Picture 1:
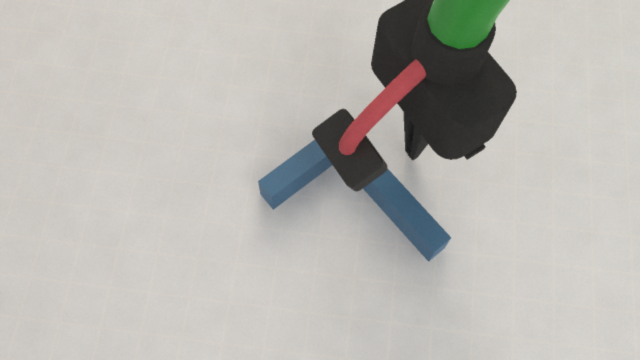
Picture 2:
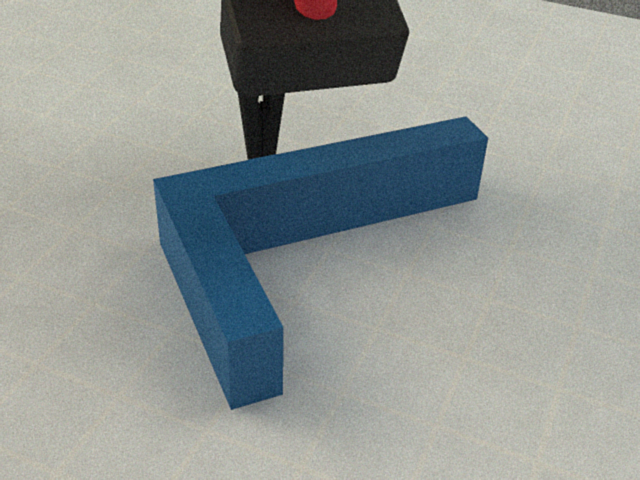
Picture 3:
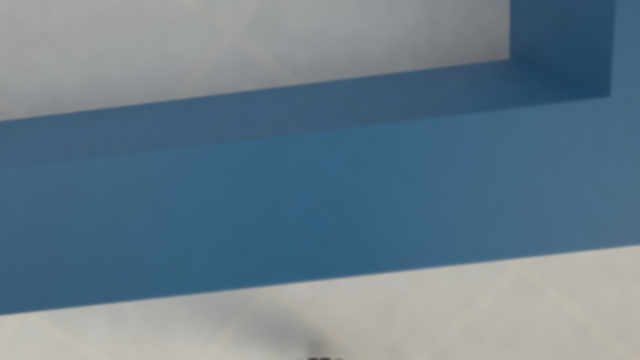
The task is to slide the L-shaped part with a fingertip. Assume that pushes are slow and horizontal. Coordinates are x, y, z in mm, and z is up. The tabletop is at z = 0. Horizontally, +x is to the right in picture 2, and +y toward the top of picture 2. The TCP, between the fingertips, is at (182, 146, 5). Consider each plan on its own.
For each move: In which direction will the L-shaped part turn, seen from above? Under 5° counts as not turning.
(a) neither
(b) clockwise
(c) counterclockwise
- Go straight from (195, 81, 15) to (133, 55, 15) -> a
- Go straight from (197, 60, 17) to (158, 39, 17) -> b
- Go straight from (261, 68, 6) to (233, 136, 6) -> c
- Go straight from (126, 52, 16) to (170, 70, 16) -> a
